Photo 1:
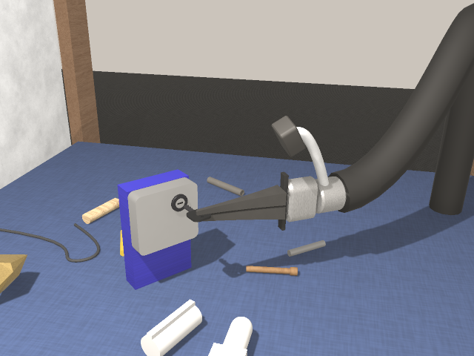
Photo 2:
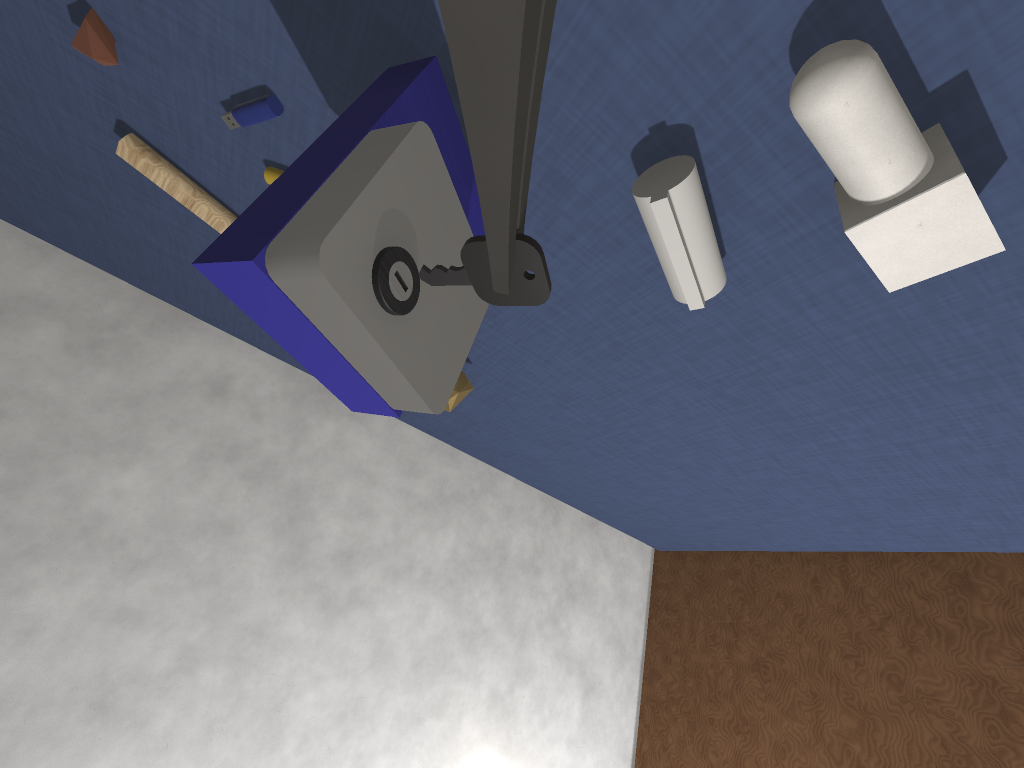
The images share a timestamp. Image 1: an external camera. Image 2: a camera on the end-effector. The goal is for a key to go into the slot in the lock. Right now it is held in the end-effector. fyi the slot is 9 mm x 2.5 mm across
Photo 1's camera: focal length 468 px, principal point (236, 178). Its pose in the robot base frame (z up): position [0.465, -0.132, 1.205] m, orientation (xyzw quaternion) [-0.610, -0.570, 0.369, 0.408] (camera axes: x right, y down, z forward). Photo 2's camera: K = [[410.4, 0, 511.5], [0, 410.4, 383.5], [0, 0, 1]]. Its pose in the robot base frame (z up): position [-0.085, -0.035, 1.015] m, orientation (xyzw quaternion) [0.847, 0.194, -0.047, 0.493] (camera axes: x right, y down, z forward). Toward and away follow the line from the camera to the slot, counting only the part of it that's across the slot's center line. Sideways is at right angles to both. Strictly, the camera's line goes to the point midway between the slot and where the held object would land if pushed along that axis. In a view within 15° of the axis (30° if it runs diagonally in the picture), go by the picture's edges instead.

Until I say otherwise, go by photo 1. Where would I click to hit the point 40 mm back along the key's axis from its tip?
(201, 216)
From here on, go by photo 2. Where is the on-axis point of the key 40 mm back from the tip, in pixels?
(522, 272)
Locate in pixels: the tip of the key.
(420, 275)
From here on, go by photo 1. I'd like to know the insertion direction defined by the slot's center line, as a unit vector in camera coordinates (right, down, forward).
[-0.61, -0.32, 0.73]
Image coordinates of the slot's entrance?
(180, 203)
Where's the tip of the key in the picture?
(185, 205)
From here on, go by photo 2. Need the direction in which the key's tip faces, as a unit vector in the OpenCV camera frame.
[-0.93, -0.08, 0.37]
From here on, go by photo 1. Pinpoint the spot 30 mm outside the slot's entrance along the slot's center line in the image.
(191, 211)
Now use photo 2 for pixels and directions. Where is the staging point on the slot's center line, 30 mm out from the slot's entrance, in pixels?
(471, 280)
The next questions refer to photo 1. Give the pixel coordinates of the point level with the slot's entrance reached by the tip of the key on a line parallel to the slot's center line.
(181, 203)
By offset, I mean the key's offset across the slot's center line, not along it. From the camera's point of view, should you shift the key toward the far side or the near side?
The near side
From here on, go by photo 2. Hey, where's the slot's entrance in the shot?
(401, 281)
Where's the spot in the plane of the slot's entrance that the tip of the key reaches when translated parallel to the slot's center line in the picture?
(399, 275)
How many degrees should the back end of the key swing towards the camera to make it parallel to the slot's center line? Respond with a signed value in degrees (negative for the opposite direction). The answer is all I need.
0
